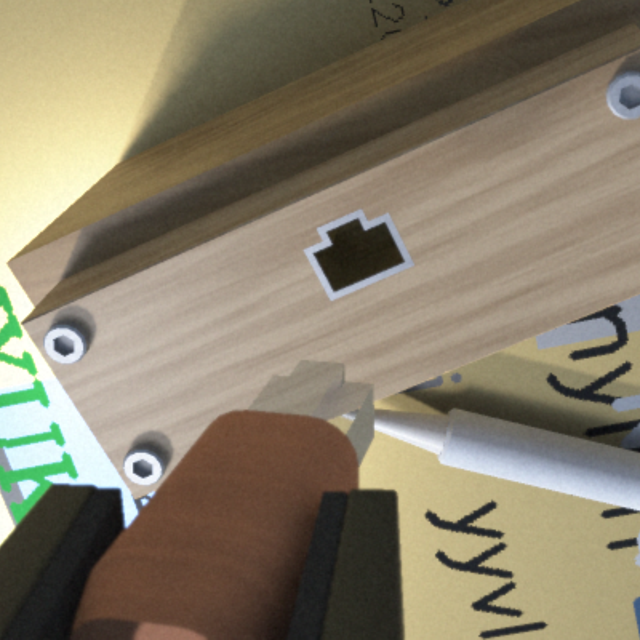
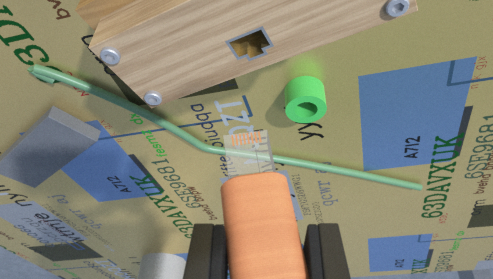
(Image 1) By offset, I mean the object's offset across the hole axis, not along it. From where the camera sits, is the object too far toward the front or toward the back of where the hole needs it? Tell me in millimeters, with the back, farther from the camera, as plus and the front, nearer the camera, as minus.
+2 mm

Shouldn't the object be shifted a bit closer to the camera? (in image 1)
Yes

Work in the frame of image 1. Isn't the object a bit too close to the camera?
No

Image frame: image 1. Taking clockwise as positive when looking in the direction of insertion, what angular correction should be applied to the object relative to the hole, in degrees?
-25°

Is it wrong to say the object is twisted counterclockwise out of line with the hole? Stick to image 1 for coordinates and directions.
Yes

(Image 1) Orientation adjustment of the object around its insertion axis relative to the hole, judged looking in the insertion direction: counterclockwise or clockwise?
counterclockwise

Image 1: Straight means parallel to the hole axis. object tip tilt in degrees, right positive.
9
